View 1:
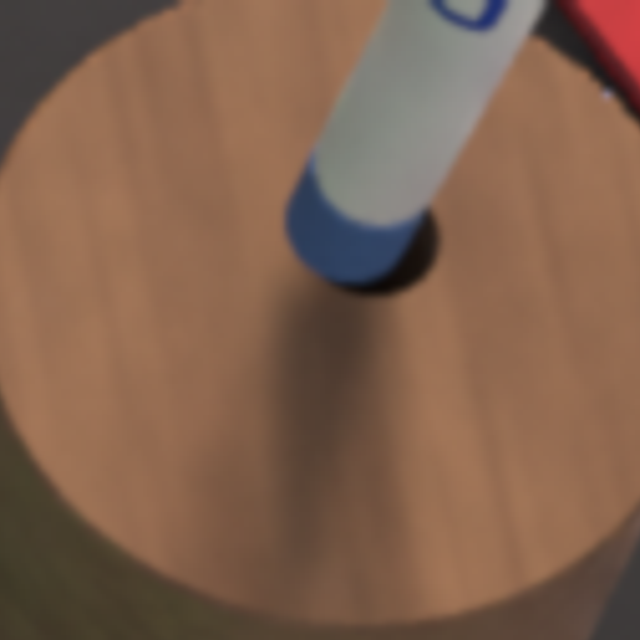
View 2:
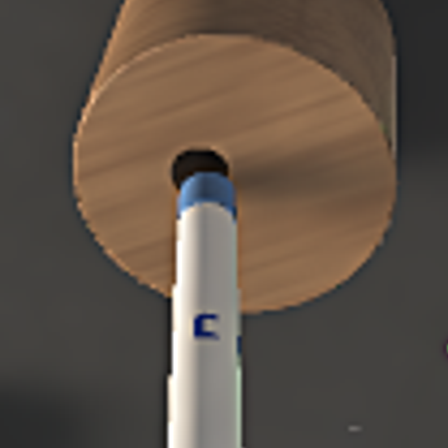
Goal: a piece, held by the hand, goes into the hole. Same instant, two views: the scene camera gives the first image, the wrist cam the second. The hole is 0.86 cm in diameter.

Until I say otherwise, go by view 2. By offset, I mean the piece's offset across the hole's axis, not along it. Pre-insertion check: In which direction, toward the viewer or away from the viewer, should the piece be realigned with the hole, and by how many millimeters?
Toward the viewer, 1.6 mm
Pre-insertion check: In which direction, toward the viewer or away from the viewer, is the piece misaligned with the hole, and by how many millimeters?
Away from the viewer, 1.6 mm
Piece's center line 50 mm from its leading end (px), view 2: (205, 425)
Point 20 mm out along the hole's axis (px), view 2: (182, 260)
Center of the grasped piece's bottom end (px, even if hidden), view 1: (342, 229)
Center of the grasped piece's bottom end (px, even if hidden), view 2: (207, 193)
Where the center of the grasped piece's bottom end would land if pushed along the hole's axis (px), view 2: (209, 185)
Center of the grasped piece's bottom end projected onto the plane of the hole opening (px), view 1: (337, 245)
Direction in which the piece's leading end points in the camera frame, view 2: [0.00, -0.32, 0.95]
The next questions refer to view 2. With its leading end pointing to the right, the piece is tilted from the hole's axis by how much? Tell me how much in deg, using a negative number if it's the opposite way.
-5
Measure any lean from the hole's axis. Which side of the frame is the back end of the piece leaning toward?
Right
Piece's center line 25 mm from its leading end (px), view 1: (440, 48)
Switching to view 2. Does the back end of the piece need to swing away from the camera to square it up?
Yes
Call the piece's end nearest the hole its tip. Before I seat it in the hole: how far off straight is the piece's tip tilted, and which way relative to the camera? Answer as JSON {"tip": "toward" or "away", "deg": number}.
{"tip": "away", "deg": 6}
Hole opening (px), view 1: (371, 237)
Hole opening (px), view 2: (200, 173)
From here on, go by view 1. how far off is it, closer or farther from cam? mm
closer, 1.3 mm
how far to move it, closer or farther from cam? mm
farther, 1.3 mm
